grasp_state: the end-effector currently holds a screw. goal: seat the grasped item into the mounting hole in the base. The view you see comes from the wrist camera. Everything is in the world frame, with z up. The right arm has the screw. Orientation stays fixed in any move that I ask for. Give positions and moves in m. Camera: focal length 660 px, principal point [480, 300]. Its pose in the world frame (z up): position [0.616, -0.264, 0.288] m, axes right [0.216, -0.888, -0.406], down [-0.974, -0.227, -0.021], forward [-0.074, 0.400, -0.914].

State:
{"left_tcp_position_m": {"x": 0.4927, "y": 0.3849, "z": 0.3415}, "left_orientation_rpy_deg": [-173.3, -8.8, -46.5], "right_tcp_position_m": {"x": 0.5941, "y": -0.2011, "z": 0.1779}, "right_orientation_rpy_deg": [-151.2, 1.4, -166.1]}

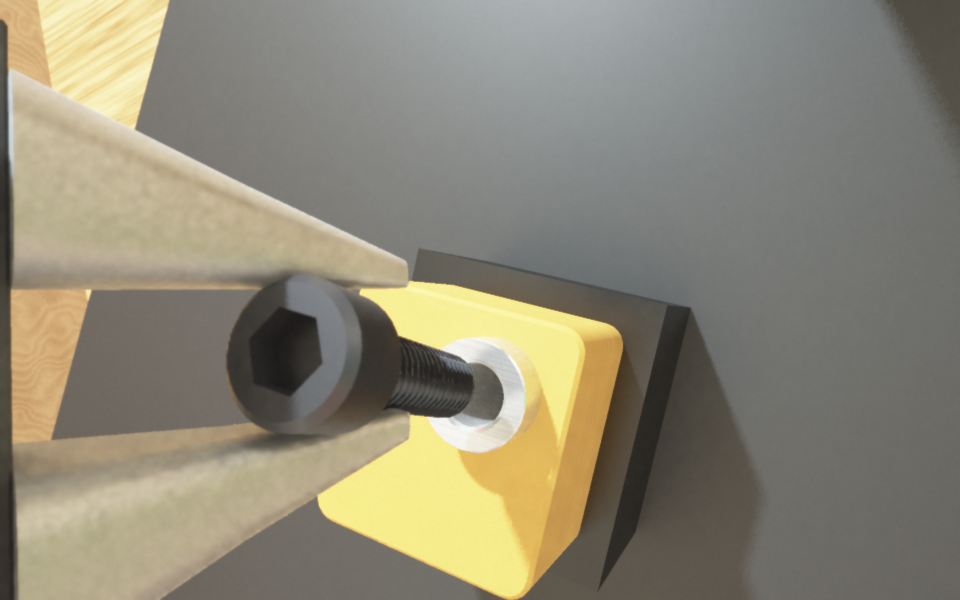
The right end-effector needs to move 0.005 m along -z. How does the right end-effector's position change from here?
{"x": 0.0000, "y": 0.0000, "z": -0.0050}
